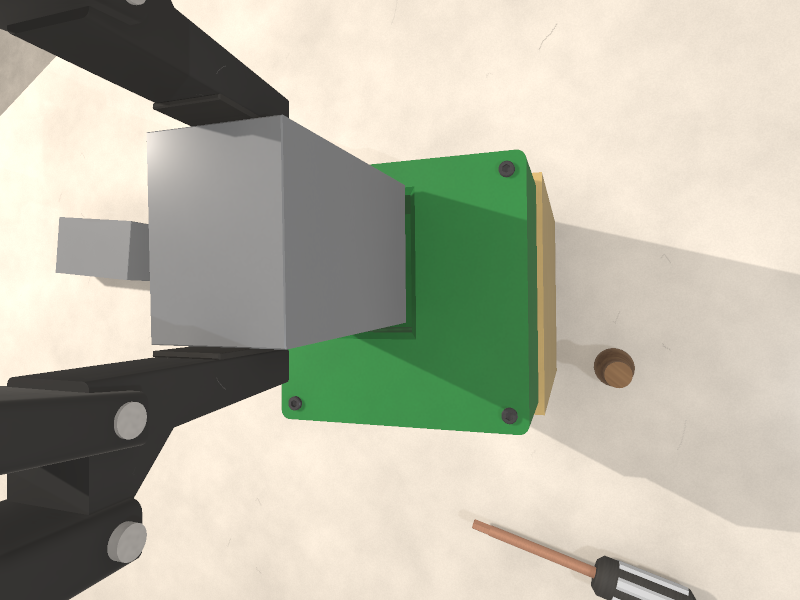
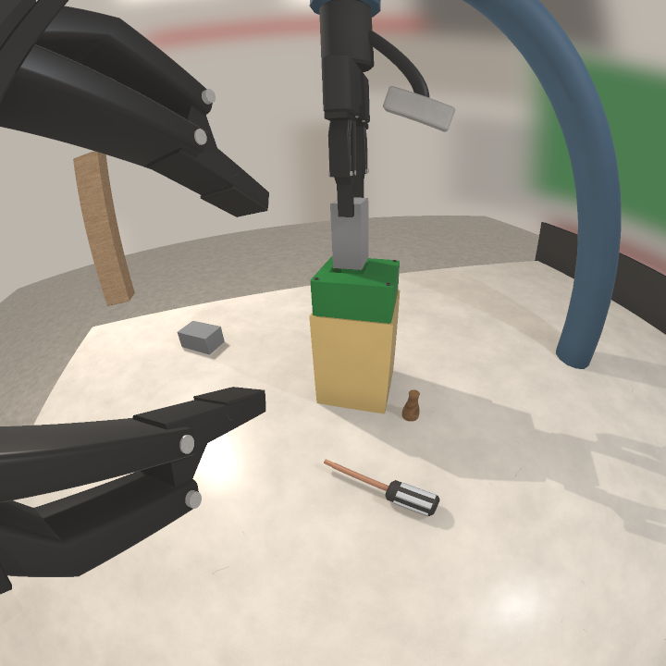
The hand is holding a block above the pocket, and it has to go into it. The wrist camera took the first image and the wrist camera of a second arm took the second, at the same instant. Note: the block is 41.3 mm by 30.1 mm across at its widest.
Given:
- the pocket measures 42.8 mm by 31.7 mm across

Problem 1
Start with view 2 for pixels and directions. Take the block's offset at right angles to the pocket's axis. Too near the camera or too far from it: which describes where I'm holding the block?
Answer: Too far from it.

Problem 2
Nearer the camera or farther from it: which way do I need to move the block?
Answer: Nearer the camera.

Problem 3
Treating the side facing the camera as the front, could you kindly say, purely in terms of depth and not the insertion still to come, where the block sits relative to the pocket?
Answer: Behind it

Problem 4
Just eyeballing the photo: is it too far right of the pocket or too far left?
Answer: It's too far right.

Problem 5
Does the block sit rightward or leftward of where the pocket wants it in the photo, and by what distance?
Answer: Rightward, 1 mm

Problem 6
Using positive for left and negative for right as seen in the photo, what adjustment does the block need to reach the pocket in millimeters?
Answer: +1 mm

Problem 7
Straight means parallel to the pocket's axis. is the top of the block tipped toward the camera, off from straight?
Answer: yes

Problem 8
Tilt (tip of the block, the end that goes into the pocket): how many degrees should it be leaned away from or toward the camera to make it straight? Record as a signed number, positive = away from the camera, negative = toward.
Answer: -2°
